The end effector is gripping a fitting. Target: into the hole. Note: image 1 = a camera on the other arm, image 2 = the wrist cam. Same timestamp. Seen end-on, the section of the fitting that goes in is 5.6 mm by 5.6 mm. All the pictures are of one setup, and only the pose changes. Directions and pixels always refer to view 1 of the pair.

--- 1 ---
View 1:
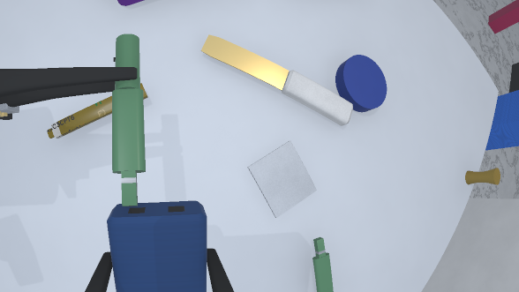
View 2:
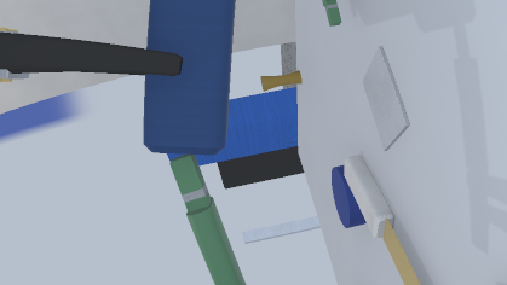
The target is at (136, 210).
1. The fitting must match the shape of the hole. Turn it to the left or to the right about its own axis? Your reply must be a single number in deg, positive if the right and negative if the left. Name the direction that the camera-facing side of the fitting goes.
-2.7

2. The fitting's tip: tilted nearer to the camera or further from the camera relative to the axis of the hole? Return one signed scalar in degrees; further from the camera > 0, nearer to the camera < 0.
-21.3

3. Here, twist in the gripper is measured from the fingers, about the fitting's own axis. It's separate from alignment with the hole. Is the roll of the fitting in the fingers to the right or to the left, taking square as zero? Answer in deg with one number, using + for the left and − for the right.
3.1

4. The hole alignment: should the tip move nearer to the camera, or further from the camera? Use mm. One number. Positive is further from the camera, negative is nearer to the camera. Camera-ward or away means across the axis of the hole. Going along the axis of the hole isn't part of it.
0

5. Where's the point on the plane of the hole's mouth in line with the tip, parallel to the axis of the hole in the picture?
(130, 210)

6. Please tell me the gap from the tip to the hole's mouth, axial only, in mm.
2 mm

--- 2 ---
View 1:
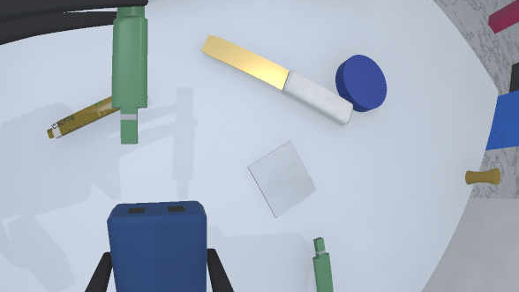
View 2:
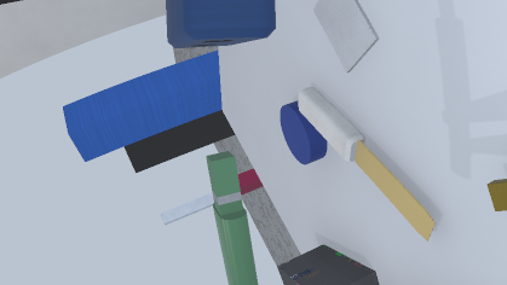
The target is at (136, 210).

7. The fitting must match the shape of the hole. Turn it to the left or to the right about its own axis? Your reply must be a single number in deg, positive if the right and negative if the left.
0.3

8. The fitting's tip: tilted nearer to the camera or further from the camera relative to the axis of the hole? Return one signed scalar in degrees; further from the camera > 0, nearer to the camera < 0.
-5.7

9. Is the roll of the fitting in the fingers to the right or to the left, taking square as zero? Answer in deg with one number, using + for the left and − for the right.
20.9

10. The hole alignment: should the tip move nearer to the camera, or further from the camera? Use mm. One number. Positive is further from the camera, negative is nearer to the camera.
1

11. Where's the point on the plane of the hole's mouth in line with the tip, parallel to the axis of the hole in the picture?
(134, 211)

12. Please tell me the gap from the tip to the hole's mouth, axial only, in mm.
26 mm

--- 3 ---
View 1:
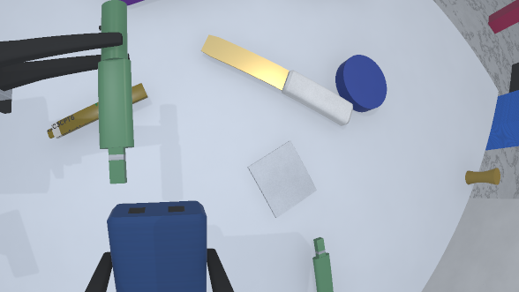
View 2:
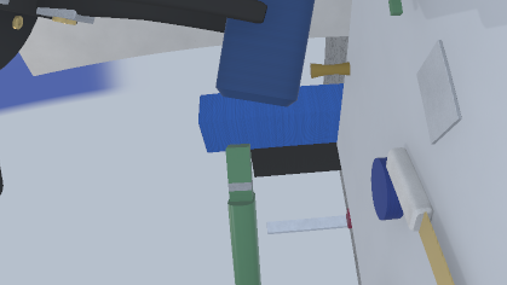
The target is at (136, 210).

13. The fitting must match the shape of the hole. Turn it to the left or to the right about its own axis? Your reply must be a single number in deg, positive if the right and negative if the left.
0.0

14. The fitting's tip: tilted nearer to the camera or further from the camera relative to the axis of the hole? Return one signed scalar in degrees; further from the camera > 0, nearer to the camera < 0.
-12.5

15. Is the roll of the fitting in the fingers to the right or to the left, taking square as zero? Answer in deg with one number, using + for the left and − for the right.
0.0

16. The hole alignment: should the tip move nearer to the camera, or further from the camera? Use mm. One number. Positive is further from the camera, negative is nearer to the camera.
0

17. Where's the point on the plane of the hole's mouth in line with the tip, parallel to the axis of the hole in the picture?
(121, 212)

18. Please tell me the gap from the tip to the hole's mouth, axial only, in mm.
11 mm

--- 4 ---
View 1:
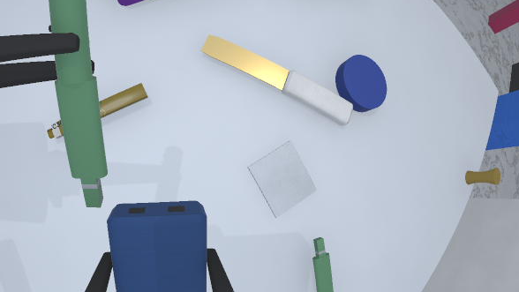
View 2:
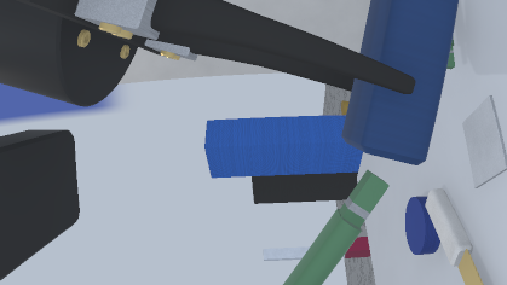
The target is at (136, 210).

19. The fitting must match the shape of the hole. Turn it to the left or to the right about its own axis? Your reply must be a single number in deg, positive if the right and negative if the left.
0.0

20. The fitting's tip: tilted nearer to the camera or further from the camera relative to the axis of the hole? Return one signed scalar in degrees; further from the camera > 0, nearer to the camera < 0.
20.3

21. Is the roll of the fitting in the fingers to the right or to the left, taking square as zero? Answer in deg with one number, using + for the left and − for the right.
-0.4

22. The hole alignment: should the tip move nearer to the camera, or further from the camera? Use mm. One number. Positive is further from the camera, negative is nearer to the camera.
1

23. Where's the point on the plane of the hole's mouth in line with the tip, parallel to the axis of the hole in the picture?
(96, 214)

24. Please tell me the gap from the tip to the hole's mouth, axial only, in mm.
5 mm

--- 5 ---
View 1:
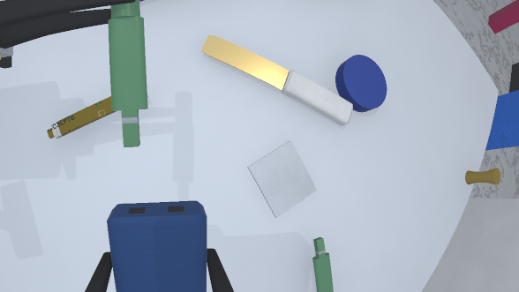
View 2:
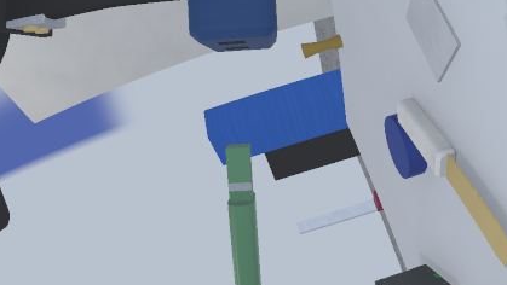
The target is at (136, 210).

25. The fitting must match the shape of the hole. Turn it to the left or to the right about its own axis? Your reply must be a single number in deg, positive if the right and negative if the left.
0.0

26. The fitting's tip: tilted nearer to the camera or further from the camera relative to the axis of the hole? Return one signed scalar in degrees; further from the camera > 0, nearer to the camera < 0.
0.0

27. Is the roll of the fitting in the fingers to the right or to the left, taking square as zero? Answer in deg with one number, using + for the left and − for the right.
0.0

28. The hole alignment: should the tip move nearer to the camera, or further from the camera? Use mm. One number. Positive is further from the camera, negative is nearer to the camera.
0

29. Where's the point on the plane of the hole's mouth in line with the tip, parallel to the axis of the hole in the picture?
(136, 210)

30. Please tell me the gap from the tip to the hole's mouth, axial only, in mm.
25 mm

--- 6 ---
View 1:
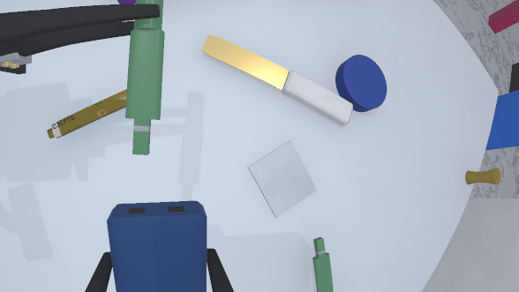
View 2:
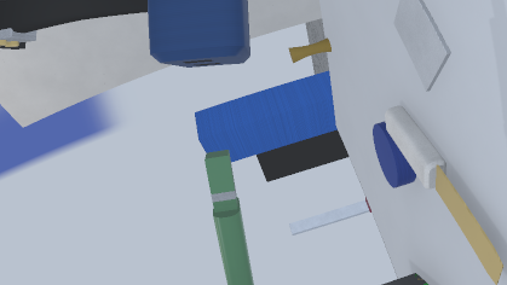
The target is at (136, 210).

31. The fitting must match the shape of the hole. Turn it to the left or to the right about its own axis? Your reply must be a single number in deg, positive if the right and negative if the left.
4.0

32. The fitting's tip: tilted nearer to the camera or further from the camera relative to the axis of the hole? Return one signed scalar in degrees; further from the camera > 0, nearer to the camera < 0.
-3.8

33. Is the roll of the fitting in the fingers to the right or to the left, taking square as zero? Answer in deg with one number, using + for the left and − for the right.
5.3

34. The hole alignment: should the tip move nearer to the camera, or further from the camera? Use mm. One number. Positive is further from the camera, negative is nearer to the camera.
-2

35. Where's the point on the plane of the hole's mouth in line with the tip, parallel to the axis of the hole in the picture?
(144, 208)

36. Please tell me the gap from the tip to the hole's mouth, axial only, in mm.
22 mm
